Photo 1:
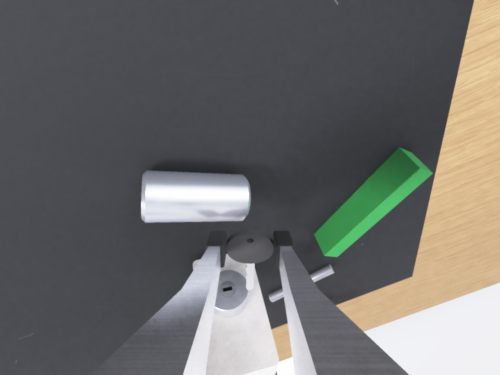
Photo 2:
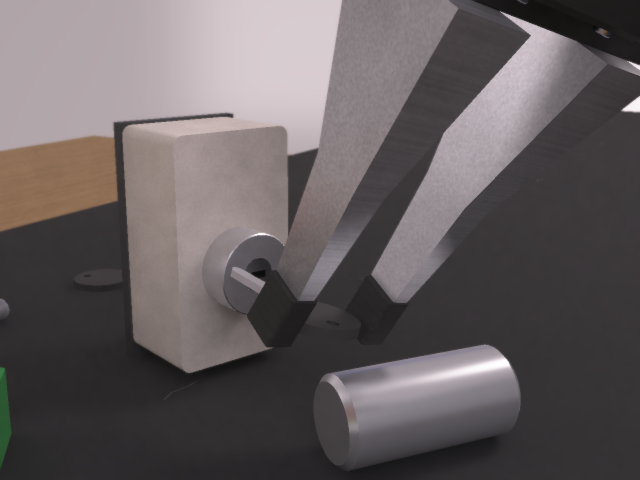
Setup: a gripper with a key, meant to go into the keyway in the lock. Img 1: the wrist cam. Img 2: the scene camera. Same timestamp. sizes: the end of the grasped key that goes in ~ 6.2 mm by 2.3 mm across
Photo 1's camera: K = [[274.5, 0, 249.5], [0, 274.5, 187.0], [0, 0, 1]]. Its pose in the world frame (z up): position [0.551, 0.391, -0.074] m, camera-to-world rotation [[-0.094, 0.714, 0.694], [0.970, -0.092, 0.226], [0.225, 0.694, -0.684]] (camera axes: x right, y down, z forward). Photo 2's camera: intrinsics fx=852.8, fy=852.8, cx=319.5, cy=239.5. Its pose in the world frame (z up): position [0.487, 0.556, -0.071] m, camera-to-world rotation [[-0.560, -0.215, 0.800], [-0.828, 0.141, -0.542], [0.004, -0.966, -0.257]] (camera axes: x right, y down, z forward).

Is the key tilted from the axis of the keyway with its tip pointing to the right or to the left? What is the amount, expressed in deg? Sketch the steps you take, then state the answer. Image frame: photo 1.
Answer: Tip at (248, 288)
50 mm back along its center line: (250, 241)
If it were straight, that would be at (247, 249)
The difference has a component of 3.4 px to the right
At about 1.78 px/mm, that's 3.4 / 1.78 = 1.9 mm
Its back end leans asin(1.9 / 50) = 2° that way, so its tip points to the left
Answer: left, 2 deg
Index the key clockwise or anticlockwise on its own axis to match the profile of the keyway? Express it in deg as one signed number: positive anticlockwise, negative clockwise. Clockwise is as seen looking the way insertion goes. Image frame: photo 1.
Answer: +13
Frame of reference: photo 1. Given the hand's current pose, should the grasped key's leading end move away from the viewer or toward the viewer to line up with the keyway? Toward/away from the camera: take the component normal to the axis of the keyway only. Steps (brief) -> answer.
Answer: Photo 1: tip at (248, 288), keyway at (227, 289)
Photo 2: tip at (234, 270), keyway at (257, 274)
Let g be the gap along the axis, d the offset away from photo 1's camera, and s the offset to the right in photo 1
s ≈ 14.7 mm
In photo 1 it looks -2.4 mm out along the axis: 0.42 g + 0.91 d - 0.08 s = -2.4
In photo 2 it looks -7.9 mm out along the axis: 0.63 g + 0.29 d - 0.72 s = -7.9
Solving: g = 6.2 mm, d = -4.2 mm
Answer: away
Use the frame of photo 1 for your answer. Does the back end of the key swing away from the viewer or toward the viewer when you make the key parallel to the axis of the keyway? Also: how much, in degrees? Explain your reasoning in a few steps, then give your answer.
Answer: Tip at (248, 288)
50 mm back along its center line: (250, 241)
If it were straight, that would be at (247, 249)
The difference has a component of 7.1 px away from the viewer
At about 1.54 px/mm, that's 7.1 / 1.54 = 4.6 mm
Its back end leans asin(4.6 / 50) = 5° that way, so its tip points toward the viewer
Answer: toward, 5 deg
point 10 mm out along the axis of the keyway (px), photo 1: (226, 282)
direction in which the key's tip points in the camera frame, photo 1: [-0.02, 0.77, 0.64]
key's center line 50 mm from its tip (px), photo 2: (324, 324)
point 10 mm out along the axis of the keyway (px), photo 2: (275, 281)
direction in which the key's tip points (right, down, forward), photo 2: [-0.60, -0.29, 0.74]
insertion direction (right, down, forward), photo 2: [-0.64, -0.20, 0.74]
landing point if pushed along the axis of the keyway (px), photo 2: (224, 266)
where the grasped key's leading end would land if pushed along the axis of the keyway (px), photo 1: (248, 292)
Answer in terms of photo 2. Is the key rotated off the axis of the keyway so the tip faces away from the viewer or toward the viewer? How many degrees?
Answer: 0 deg
